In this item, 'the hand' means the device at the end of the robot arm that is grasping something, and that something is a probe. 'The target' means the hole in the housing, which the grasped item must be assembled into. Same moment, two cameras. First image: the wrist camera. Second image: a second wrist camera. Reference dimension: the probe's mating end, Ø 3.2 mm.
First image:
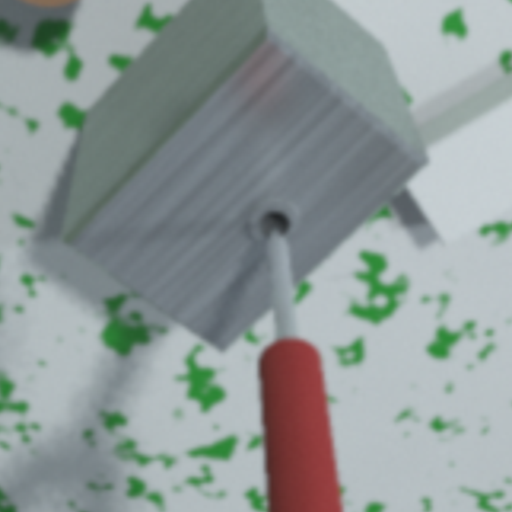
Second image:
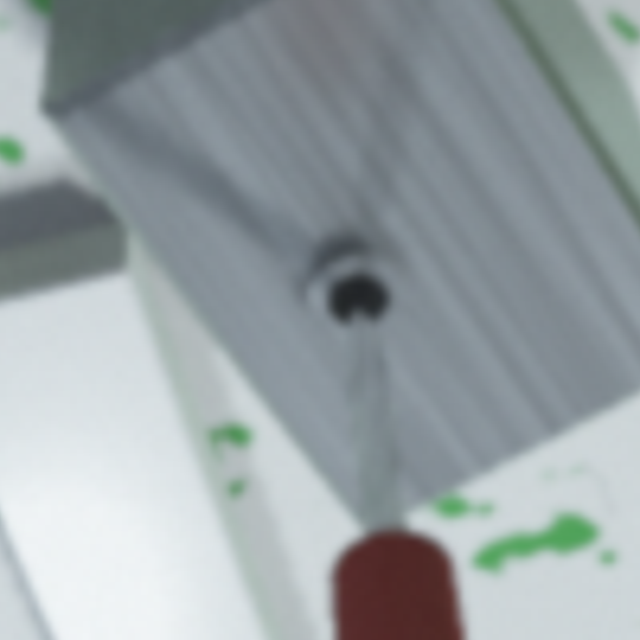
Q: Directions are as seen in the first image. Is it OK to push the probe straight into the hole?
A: Yes. It's lined up and straight, so slide it straight in.
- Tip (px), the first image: (275, 229)
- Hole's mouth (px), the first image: (274, 224)
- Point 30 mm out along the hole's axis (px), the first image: (287, 335)
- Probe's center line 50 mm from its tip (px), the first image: (297, 438)
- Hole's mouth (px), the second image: (357, 300)
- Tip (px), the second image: (359, 310)
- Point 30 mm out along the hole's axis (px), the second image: (385, 524)
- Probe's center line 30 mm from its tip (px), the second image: (387, 537)
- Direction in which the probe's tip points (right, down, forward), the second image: [0.00, -0.36, 0.93]
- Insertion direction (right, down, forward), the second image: [0.00, -0.37, 0.93]
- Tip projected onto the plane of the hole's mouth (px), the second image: (357, 300)
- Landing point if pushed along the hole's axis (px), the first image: (274, 224)
